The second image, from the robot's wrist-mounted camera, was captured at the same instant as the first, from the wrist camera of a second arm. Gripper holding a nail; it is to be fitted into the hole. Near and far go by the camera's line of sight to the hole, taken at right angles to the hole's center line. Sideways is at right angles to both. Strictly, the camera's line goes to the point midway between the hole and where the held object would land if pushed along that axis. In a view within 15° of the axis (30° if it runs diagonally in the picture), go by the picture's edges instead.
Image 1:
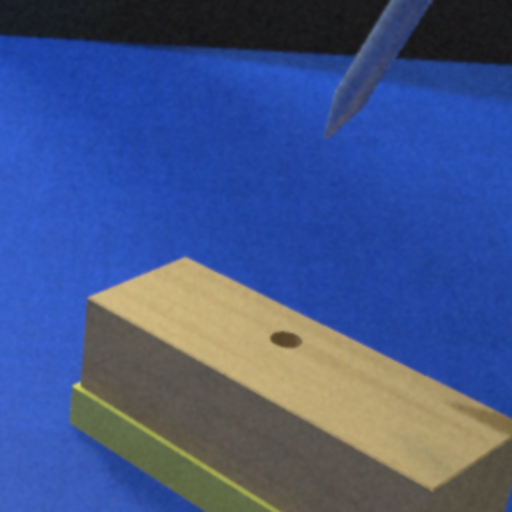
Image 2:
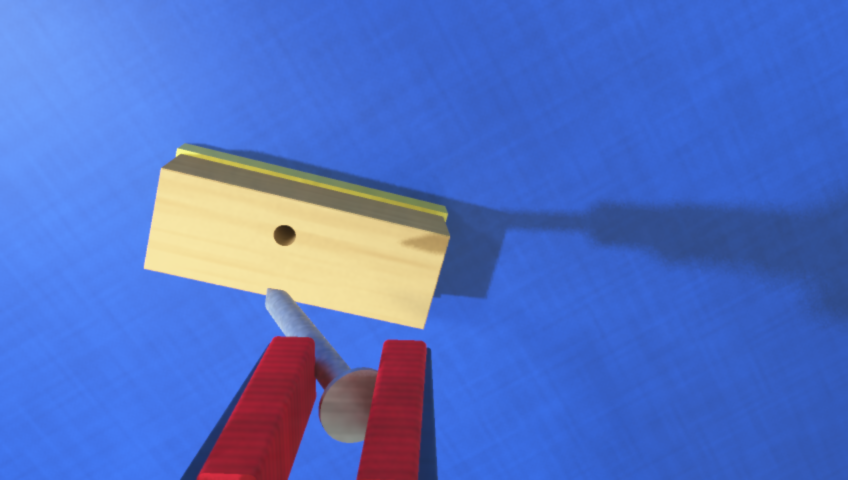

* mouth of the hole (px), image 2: (284, 235)
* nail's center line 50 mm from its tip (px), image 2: (343, 386)
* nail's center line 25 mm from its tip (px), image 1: (400, 18)
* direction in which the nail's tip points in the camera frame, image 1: [-0.33, 0.70, 0.64]
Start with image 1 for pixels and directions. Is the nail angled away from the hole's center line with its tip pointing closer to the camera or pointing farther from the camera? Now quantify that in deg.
farther, 7°
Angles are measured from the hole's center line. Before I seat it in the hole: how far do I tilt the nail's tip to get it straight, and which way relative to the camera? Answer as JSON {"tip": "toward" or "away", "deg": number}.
{"tip": "toward", "deg": 7}
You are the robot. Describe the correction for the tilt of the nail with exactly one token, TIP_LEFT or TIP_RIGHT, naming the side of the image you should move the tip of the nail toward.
TIP_RIGHT
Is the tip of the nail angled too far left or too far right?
Too far left
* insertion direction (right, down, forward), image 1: [-0.03, 0.86, 0.50]
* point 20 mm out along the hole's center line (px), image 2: (275, 258)
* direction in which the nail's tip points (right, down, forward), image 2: [-0.43, -0.25, 0.87]
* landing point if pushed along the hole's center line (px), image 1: (291, 341)
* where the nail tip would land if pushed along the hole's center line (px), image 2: (288, 235)
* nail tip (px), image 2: (268, 289)
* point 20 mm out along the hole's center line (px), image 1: (301, 247)
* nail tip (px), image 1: (325, 137)
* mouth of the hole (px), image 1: (286, 339)
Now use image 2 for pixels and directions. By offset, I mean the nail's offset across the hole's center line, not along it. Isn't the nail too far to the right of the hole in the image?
Yes
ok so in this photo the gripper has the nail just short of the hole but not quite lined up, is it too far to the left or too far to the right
too far to the right
